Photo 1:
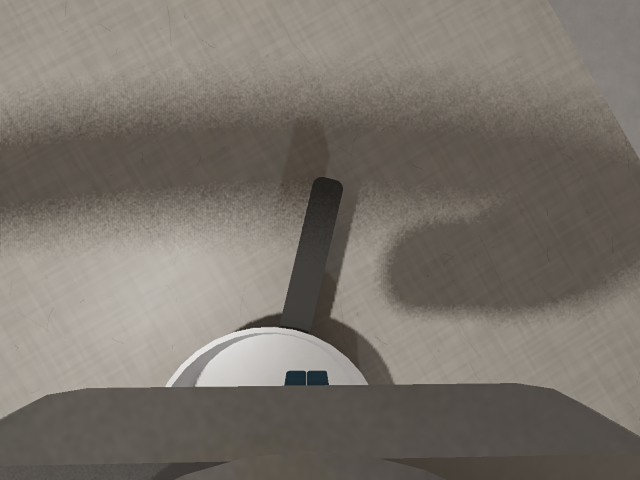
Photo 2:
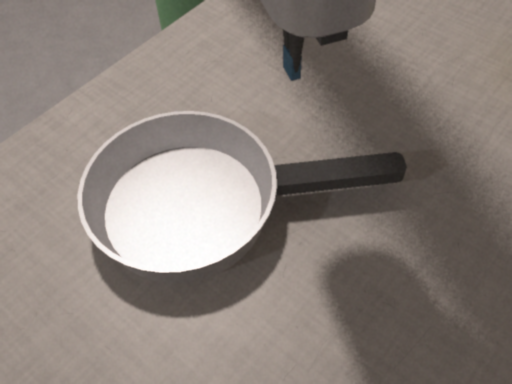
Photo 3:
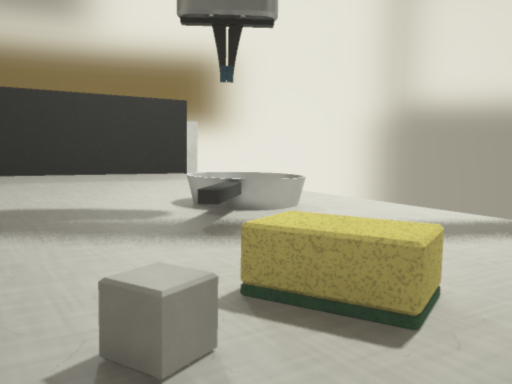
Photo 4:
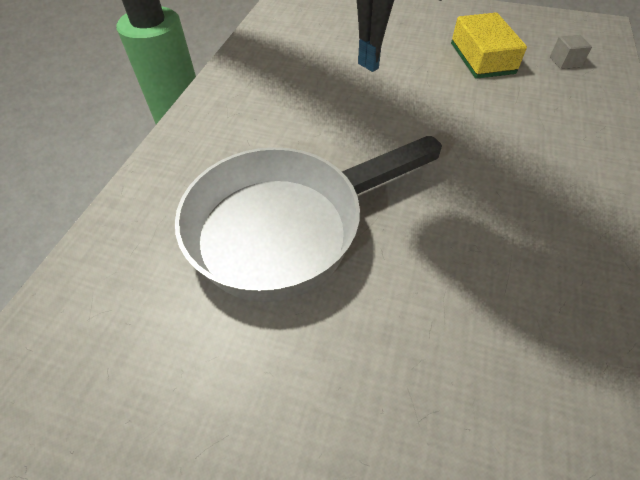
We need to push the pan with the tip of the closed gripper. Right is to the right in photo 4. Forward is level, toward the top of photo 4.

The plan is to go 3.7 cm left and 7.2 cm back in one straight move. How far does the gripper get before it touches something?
All the way
